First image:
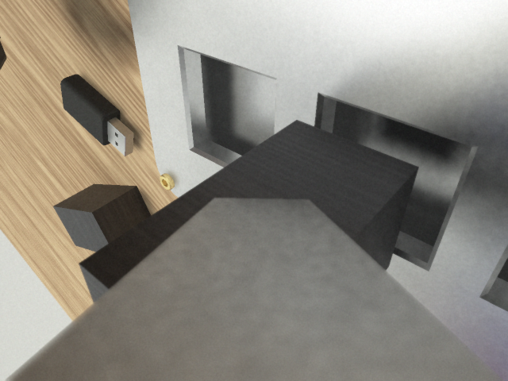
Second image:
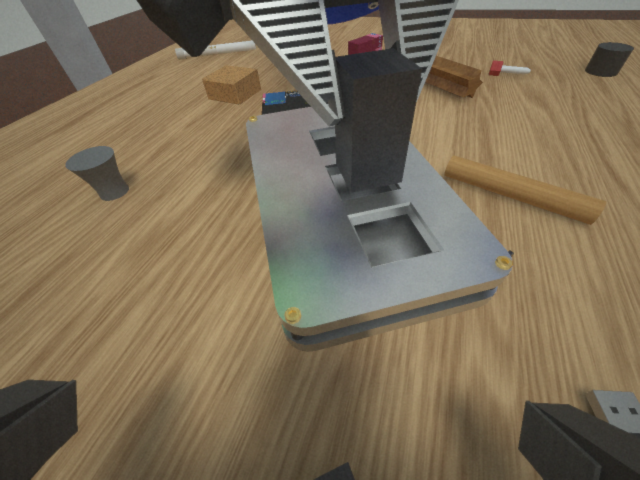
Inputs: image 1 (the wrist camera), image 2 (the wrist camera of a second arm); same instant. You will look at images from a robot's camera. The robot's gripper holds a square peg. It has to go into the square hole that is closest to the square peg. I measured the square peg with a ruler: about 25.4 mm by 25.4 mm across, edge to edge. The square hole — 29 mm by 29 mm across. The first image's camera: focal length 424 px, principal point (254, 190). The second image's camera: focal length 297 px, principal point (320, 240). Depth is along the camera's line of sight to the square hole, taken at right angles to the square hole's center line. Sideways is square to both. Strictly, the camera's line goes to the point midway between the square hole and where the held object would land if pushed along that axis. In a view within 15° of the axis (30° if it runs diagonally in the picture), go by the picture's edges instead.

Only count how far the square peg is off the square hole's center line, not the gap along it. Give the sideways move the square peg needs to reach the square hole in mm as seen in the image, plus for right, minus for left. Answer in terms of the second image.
-3.0 mm

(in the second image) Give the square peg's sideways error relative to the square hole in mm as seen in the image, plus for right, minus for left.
+3.0 mm

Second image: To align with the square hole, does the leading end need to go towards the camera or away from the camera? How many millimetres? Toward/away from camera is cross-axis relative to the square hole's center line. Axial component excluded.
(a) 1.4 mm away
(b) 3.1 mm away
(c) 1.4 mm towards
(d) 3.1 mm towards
b

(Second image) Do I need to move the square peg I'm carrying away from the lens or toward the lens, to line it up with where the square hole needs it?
I need to move it away from the lens.
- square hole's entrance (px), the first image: (374, 184)
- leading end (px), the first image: (343, 194)
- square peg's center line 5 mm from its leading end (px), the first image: (330, 206)
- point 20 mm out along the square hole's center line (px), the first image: (321, 237)
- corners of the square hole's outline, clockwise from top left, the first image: (321, 98), (470, 149), (425, 266), (309, 207)
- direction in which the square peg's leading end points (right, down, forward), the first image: [0.64, -0.48, 0.60]
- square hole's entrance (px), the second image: (361, 176)
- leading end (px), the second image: (367, 172)
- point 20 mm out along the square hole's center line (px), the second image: (363, 141)
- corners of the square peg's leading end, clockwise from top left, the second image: (335, 163), (381, 154), (401, 182), (350, 192)
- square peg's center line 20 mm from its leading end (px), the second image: (370, 135)
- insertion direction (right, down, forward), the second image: [0.06, 0.67, 0.74]
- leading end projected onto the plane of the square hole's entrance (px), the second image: (366, 180)
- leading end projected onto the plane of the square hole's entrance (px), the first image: (355, 182)

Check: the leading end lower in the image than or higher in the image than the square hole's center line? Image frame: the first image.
higher

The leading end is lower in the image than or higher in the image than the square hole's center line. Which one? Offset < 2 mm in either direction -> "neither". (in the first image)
higher
